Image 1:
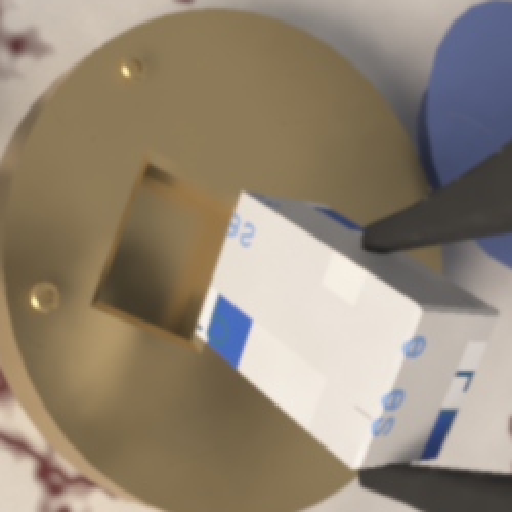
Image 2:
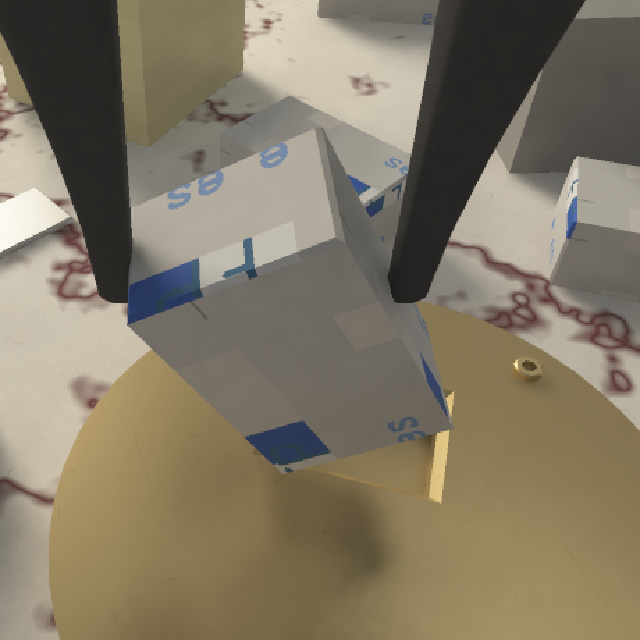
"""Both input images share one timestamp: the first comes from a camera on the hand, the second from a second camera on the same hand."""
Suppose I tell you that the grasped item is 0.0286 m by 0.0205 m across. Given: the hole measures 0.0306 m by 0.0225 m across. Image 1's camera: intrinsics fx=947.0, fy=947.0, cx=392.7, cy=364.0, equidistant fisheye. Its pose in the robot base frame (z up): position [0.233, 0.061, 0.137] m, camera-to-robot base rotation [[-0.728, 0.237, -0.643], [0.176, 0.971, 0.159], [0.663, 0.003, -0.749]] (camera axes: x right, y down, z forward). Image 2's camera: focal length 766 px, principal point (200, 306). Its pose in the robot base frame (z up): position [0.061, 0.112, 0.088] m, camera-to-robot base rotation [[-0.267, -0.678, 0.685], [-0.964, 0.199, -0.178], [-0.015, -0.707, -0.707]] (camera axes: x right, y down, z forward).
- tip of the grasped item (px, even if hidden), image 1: (258, 265)
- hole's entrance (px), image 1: (173, 251)
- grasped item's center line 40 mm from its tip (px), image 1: (394, 364)
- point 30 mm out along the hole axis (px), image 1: (253, 235)
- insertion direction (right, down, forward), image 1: [-0.66, 0.00, 0.75]
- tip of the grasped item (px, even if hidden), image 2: (356, 399)
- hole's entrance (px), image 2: (356, 421)
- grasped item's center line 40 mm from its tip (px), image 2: (253, 262)
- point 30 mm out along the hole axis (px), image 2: (379, 312)
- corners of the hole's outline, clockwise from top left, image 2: (292, 361), (442, 396), (430, 491), (265, 448)
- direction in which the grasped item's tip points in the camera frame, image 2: [0.48, 0.54, 0.69]
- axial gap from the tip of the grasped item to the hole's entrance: 18 mm
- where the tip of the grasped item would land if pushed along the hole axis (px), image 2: (343, 460)
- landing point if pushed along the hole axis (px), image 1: (210, 272)
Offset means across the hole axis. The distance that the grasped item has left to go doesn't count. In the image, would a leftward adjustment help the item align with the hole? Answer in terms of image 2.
No
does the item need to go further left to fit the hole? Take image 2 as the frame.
no
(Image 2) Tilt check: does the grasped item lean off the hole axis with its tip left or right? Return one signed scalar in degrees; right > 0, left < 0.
+24
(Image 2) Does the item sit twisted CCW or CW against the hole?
It sits twisted 18° CCW.
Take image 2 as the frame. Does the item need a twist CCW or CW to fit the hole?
It needs an 18° twist CW.
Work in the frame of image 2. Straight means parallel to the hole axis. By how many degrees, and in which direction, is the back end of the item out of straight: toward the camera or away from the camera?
15°, toward the camera
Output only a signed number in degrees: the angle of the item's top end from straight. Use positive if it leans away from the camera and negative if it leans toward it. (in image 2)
-15
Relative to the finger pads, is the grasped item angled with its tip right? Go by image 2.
yes
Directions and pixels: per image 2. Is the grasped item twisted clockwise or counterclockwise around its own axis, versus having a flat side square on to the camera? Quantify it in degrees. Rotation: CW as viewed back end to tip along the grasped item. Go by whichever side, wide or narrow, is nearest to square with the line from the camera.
clockwise, 23 degrees
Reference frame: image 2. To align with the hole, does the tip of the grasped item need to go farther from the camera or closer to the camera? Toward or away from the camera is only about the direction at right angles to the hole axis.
farther
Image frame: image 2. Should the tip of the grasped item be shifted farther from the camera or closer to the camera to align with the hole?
farther
